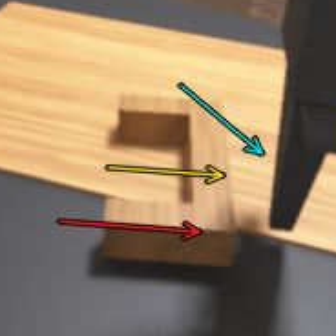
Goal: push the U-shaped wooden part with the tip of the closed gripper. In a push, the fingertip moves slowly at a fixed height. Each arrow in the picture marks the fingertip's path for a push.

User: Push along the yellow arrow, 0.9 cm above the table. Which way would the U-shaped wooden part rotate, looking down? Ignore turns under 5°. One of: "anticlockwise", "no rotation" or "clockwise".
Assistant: no rotation
